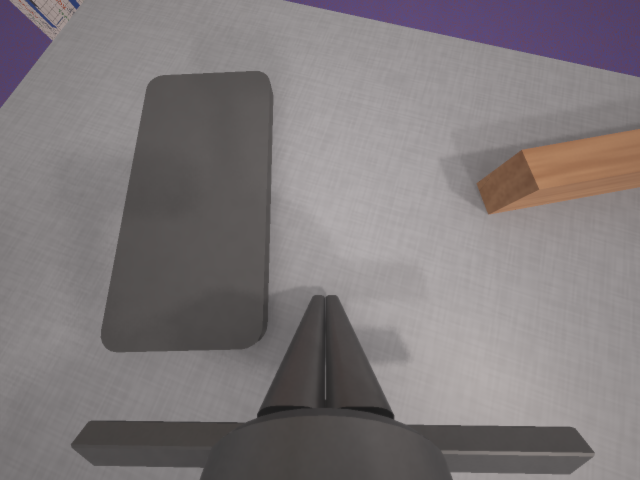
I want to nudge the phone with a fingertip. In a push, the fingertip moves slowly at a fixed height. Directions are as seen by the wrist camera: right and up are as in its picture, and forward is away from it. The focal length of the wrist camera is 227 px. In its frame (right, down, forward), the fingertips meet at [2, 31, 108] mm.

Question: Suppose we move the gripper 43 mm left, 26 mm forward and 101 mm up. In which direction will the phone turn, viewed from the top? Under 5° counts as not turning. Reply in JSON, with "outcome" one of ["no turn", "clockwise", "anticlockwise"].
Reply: {"outcome": "anticlockwise"}

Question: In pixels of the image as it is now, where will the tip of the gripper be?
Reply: [251, 121]

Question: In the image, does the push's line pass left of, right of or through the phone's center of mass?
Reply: Right of it
